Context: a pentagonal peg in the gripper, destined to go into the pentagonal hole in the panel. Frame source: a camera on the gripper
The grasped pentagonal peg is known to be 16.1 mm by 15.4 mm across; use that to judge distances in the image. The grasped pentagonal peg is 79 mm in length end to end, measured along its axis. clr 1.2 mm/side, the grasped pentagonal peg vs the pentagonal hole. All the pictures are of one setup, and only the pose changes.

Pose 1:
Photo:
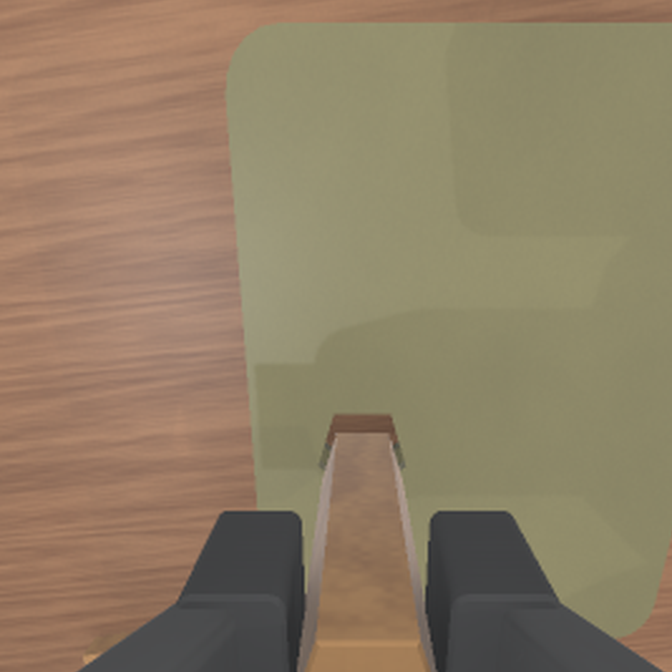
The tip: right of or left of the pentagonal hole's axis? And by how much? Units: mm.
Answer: 0.0 mm
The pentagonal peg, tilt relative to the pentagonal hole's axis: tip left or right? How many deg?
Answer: 0°
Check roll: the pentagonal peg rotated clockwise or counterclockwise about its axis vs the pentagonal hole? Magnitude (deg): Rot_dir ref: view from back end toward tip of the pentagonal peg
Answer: 0°
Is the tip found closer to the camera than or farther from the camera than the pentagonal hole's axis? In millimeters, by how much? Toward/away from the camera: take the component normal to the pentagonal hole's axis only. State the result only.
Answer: 0.0 mm
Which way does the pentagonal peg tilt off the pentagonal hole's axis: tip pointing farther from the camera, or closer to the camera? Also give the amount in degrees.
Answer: 0°
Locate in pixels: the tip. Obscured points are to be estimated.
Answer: (362, 466)

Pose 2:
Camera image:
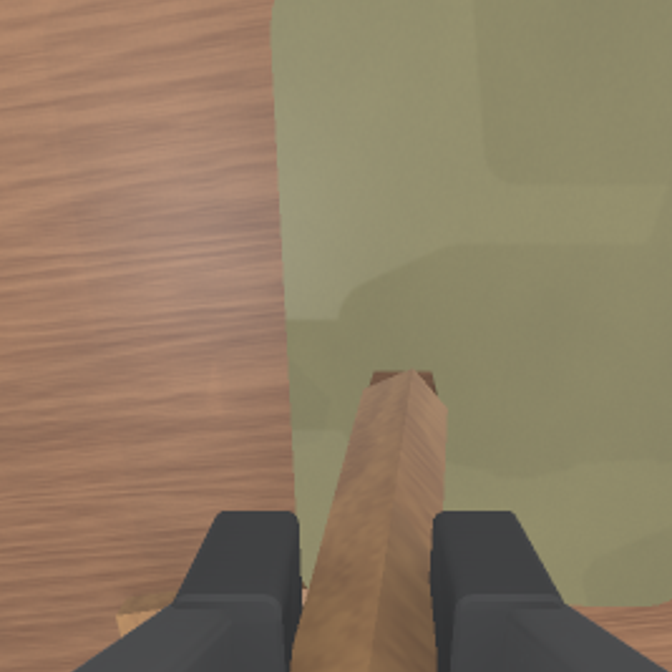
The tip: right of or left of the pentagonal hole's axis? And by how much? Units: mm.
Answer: 0.2 mm left
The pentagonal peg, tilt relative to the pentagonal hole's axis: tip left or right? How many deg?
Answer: 5° right
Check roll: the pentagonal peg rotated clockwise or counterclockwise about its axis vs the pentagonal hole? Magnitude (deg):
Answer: 25° counterclockwise
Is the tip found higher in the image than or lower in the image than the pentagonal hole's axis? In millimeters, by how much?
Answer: 3.7 mm higher
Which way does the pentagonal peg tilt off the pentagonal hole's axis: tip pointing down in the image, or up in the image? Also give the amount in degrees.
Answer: 9° up
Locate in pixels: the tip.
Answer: (402, 410)

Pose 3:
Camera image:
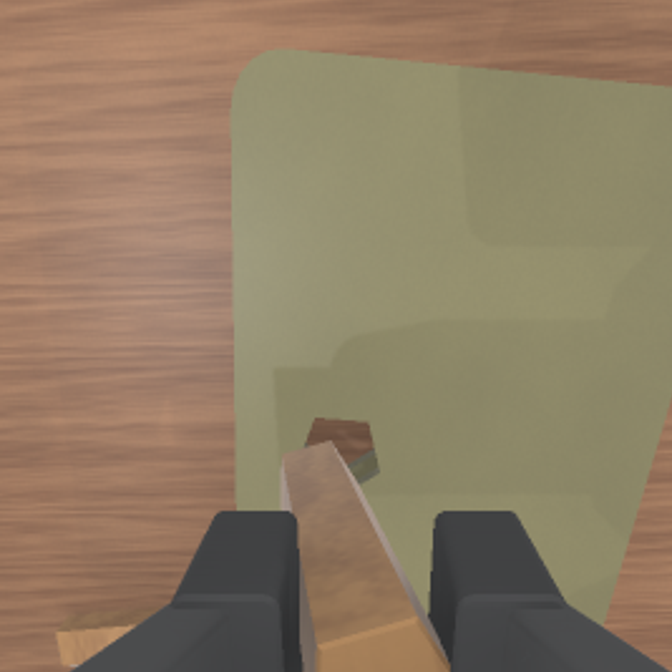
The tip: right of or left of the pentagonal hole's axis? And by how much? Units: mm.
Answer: 4.4 mm left
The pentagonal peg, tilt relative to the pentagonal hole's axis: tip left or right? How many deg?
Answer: 8° left
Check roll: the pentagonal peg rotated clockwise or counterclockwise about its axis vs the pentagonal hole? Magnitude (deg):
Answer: 18° counterclockwise
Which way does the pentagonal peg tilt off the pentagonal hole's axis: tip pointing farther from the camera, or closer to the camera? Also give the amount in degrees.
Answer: 4° farther
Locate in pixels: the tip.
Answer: (315, 480)

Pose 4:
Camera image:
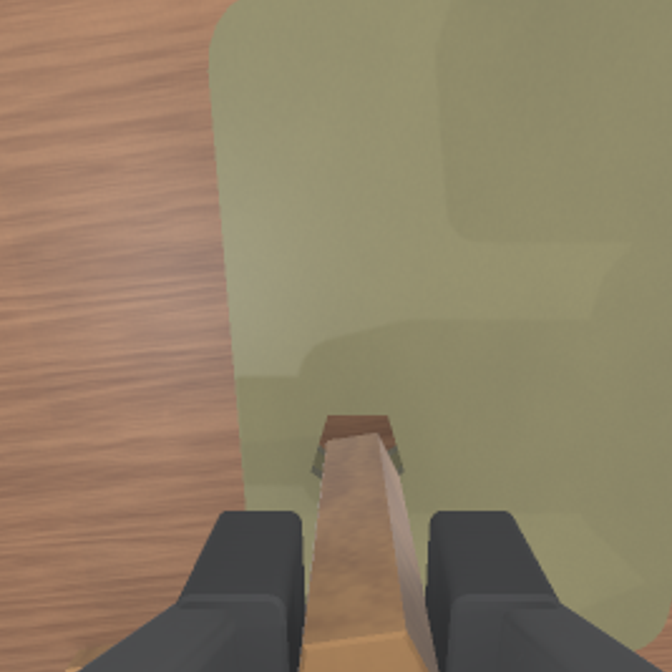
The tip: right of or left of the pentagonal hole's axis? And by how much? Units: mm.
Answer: 0.0 mm
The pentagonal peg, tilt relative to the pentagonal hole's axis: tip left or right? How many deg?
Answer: 0°
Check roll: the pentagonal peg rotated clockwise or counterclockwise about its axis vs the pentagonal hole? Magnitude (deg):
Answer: 9° counterclockwise
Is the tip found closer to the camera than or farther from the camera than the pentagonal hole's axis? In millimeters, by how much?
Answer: 2.5 mm farther
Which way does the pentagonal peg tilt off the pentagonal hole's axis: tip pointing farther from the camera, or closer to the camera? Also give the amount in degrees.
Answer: 1° farther
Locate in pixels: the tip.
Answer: (357, 470)
